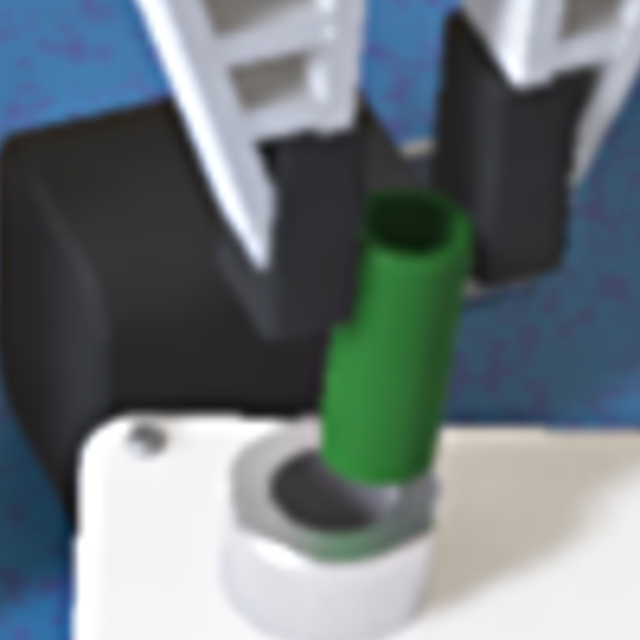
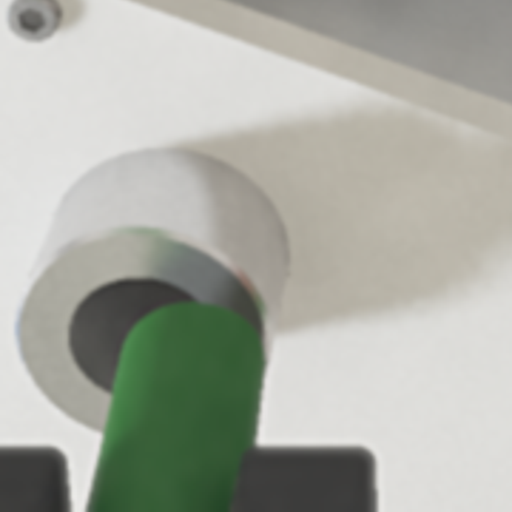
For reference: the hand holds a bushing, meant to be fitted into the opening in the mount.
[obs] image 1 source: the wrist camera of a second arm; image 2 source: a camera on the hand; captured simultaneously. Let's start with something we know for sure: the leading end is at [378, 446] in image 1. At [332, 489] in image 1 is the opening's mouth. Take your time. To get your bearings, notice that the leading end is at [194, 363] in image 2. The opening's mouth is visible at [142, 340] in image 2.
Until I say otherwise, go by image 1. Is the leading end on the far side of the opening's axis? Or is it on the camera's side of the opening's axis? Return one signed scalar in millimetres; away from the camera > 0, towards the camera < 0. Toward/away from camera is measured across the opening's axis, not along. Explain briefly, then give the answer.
Image 1: leading end at [378, 446], opening at [332, 489]
Image 2: leading end at [194, 363], opening at [142, 340]
Let g be the gap along the axis, d the offset away from image 1's camera, and s the offset to the right in image 1
s ≈ 3.7 mm
In image 1 it looks 4.0 mm out along the axis: 0.73 g + 0.68 d - 0.01 s = 4.0
In image 2 it looks 0.6 mm out along the axis: 0.64 g - 0.76 d + 0.12 s = 0.6
Solving: g = 3.2 mm, d = 2.5 mm
So: 2.5

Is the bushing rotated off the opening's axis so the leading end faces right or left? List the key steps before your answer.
Leading end at [378, 446]
20 mm back along its center line: [405, 265]
If it were straight, that would be at [393, 268]
The difference has a component of 11.4 px right
At about 12.0 px/mm, that's 11.4 / 12.0 = 1.0 mm
Its back end leans asin(1.0 / 20) = 3° that way, so its leading end points left
So: left

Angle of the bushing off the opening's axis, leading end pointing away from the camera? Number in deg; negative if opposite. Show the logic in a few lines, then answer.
If it were straight, the bushing would be seen about 48° from end-on
It's seen about 49° from end-on
Its back end leans 49 - 48 = 1° away from the camera, so its leading end points towards the camera
So: -1
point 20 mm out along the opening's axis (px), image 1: [345, 314]
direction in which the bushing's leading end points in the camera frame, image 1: [-0.08, 0.66, 0.75]
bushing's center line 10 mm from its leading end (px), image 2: [176, 463]
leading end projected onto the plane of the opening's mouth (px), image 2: [201, 333]
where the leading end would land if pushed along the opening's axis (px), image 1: [375, 473]
